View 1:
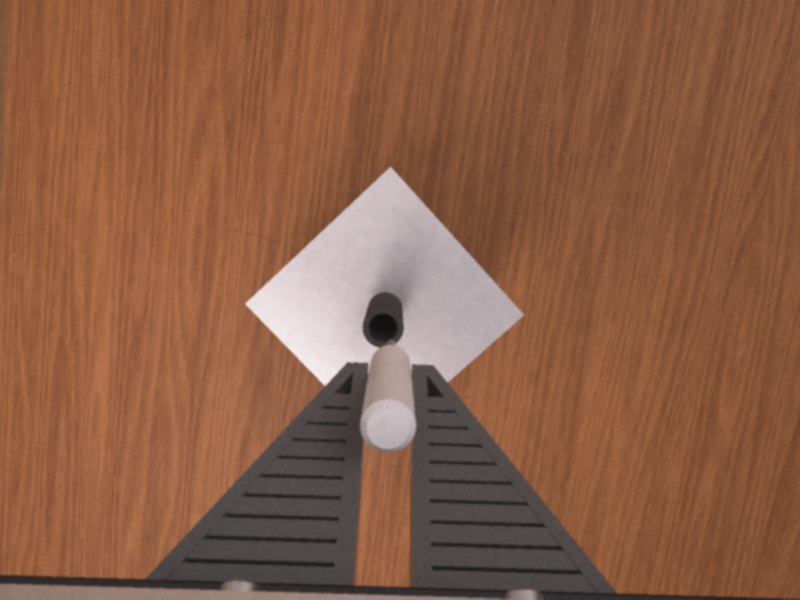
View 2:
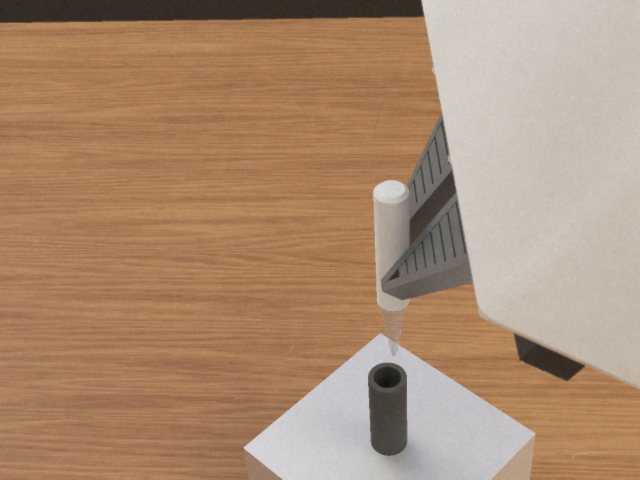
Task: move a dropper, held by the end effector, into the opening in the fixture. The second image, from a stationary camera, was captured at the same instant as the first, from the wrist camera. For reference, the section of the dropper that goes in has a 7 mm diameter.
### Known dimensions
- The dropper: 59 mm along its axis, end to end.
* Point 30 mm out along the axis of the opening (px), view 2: [385, 301]
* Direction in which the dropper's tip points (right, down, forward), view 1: [-0.01, -0.15, 0.99]
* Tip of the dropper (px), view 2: [394, 354]
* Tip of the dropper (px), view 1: [391, 342]
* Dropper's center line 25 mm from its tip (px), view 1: [390, 368]
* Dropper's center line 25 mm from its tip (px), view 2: [393, 290]
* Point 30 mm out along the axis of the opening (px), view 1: [380, 356]
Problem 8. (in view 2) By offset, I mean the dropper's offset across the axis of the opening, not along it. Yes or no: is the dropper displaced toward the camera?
No
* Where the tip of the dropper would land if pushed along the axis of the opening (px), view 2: [394, 370]
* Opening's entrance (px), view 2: [387, 377]
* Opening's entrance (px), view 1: [383, 327]
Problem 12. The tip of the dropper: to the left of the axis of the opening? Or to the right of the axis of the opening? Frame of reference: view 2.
Right
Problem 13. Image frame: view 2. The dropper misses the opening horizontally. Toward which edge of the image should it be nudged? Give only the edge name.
left
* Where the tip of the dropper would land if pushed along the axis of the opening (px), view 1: [391, 336]
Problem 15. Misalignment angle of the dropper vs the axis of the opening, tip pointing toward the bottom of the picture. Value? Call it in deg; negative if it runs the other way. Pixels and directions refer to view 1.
0
